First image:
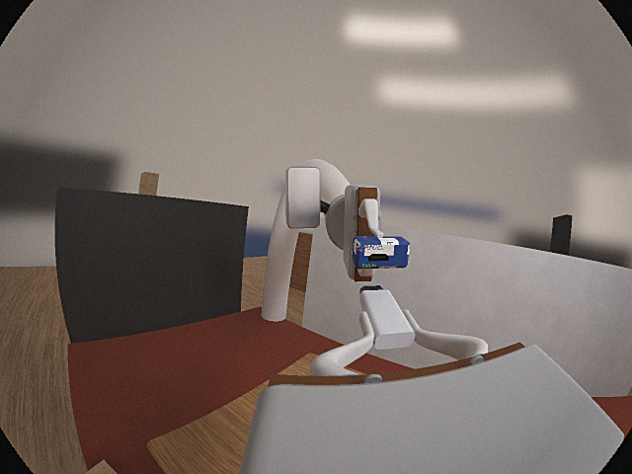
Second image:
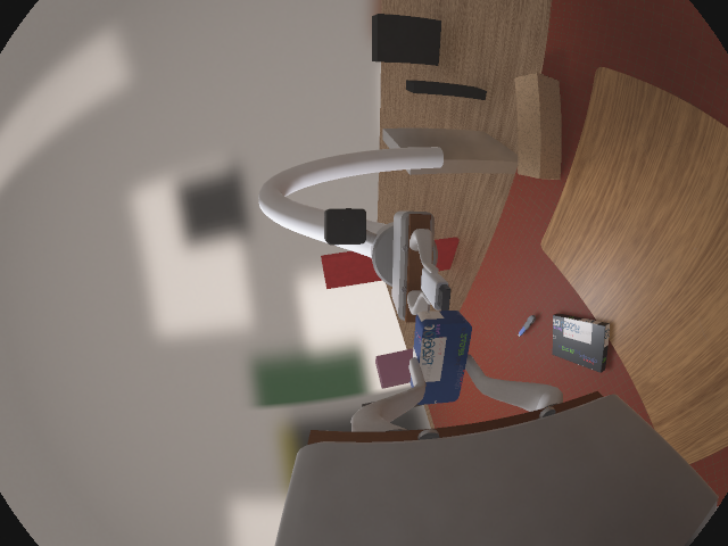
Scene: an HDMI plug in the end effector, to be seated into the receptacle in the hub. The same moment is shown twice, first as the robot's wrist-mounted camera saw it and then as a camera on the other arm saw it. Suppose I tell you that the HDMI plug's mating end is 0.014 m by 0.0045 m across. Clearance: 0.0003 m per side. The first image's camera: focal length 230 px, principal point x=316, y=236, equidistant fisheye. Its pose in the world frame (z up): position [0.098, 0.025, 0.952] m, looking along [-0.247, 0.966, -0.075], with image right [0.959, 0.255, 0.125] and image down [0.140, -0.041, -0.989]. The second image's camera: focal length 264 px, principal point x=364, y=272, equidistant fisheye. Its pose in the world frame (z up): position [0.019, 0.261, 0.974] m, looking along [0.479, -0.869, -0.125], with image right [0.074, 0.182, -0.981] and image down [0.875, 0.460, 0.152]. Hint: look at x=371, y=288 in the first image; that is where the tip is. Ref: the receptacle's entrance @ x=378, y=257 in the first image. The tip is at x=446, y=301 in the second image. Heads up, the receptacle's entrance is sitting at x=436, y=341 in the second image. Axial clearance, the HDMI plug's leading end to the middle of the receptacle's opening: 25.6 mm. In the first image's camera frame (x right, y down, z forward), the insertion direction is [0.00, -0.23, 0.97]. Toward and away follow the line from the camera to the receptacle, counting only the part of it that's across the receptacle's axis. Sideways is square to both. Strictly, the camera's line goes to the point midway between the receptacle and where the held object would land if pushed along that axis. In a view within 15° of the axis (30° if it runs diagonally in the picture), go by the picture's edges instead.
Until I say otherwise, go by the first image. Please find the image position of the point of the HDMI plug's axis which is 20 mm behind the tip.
x=379, y=306
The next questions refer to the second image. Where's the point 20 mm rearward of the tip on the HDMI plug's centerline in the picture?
x=437, y=290
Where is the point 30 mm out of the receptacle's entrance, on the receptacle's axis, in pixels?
x=423, y=316
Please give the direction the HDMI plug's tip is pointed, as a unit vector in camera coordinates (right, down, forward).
[-0.02, 0.23, -0.97]
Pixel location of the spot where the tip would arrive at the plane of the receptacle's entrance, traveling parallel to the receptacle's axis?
x=462, y=320
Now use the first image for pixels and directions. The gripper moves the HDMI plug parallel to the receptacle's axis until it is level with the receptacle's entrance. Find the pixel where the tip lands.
x=363, y=272
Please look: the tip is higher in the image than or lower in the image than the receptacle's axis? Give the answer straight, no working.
lower
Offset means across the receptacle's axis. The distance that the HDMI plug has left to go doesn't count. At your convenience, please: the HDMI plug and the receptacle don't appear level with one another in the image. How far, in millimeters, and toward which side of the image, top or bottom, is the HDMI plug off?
Toward the bottom, 11 mm
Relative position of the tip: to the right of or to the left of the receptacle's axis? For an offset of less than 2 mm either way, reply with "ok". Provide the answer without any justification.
left
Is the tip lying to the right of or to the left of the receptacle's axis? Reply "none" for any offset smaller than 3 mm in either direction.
left
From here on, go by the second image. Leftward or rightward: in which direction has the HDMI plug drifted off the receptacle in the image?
Rightward
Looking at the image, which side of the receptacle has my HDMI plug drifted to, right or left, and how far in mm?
Right, 15 mm
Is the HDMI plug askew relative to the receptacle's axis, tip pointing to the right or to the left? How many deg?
1 deg left
